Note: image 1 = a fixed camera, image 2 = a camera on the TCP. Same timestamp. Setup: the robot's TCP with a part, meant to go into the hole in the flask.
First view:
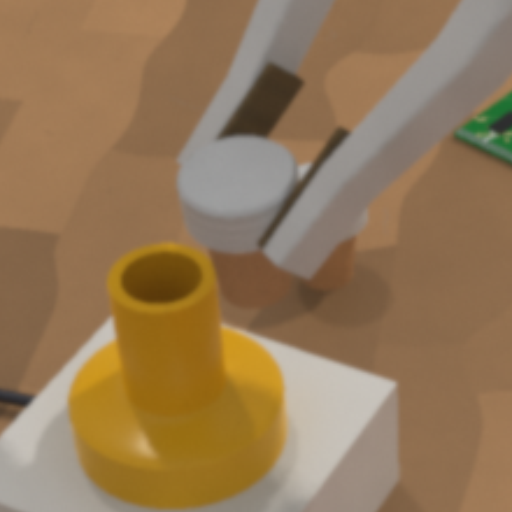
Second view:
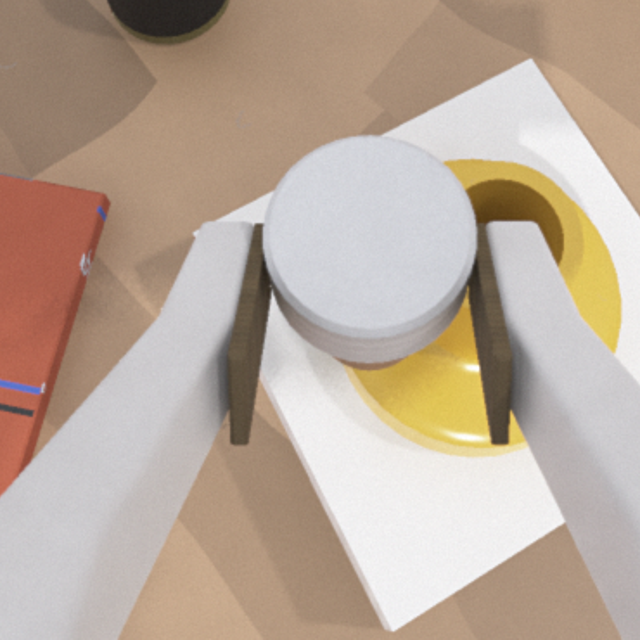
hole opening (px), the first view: (161, 277)
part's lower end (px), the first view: (255, 283)
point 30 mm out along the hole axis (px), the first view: (149, 183)
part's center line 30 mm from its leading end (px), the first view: (240, 193)
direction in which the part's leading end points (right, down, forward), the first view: [0.06, 0.66, 0.75]
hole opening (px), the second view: (503, 237)
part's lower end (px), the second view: (369, 313)
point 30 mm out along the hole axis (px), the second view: (529, 179)
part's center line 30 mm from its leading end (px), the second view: (369, 246)
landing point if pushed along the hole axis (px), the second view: (368, 323)
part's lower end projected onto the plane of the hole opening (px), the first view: (257, 304)

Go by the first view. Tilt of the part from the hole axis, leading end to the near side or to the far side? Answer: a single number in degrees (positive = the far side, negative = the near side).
3.5

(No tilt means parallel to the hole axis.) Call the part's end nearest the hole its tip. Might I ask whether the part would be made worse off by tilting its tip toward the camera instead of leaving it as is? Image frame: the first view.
No

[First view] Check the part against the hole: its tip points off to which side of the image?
Right

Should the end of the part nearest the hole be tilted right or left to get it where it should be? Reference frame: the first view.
left

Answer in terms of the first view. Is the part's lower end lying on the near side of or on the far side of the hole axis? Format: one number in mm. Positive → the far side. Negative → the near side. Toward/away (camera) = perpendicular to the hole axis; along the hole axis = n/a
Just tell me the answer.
-14.4

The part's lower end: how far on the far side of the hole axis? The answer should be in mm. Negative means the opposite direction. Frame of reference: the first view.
-14.4

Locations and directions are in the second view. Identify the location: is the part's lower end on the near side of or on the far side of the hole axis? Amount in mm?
near side, 21.4 mm
